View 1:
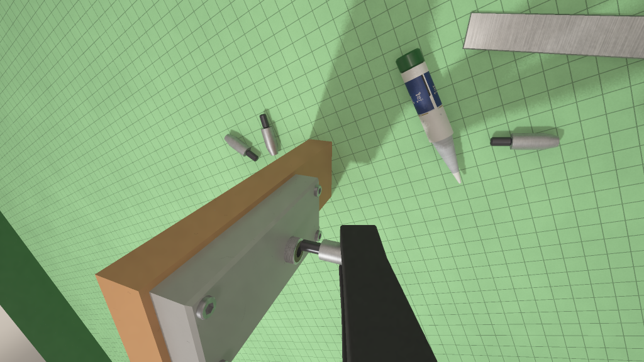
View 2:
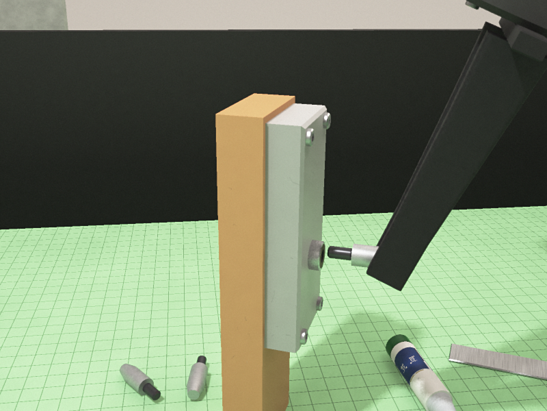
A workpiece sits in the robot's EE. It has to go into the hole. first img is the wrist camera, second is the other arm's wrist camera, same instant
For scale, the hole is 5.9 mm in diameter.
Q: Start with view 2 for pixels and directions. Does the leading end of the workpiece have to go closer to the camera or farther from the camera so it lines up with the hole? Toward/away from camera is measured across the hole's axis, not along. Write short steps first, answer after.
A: View 2: leading end at (328, 251), hole at (322, 256)
View 1: leading end at (301, 244), hole at (299, 251)
Let g be the gap along the axis, d the offset away from view 2's camera, and s the offset downward in view 2
s ≈ -2.3 mm
In view 2 it looks 2.2 mm out along the axis: 0.98 g + 0.18 d = 2.2
In view 1 it looks -3.4 mm across the axis (down is positive): -0.96 d - 0.27 s = -3.4
Solving: g = 1.5 mm, d = 4.2 mm
So: closer

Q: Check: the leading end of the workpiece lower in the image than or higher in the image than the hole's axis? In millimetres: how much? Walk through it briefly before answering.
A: Leading end at (328, 251), hole at (322, 256)
Gap along the axis ≈ 1.5 mm
Pushed straight in, it lands at (324, 251)
Its miss has a component of 5.2 px up in the image
Scale that way ≈ 2.28 px/mm
Offset = 5.2 / 2.28 = 2.3 mm
So: higher, 2.3 mm

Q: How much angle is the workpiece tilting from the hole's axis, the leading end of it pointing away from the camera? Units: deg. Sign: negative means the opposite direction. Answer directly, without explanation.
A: -1

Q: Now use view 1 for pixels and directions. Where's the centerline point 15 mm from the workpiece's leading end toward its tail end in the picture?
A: (330, 251)

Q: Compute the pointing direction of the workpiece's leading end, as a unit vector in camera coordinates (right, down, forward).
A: [-0.93, -0.13, 0.35]

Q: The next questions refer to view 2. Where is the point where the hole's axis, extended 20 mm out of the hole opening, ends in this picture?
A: (368, 262)

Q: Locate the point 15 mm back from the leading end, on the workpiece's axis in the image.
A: (361, 255)

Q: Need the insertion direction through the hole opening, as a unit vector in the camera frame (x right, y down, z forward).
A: [-0.96, -0.11, 0.27]

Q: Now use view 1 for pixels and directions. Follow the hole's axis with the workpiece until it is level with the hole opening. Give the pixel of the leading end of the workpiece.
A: (298, 243)
